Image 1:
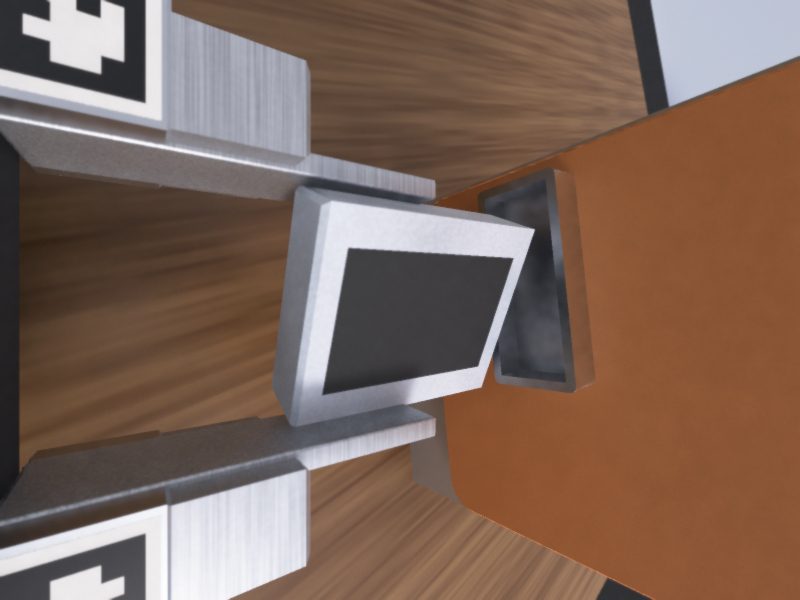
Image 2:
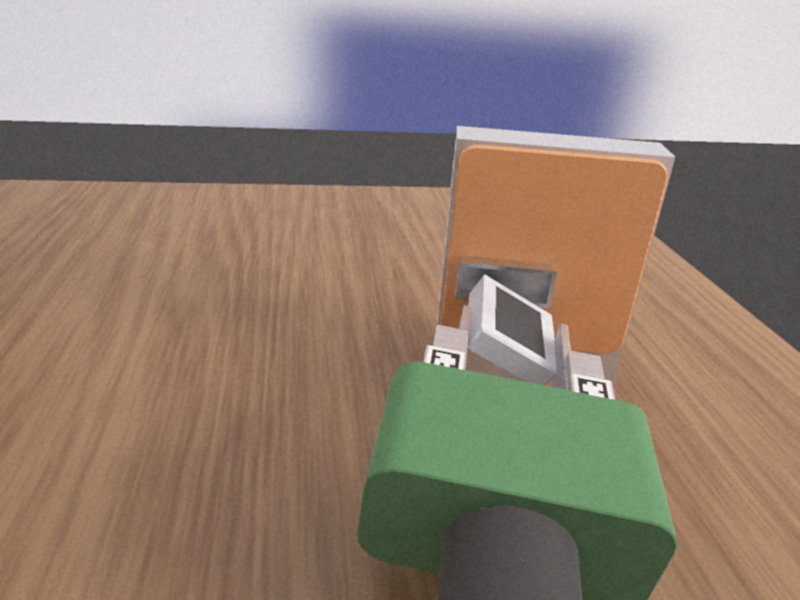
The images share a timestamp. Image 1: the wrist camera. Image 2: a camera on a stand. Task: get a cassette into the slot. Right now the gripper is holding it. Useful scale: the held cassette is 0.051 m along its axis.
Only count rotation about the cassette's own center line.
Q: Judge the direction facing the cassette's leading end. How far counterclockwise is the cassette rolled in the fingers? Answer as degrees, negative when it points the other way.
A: 23
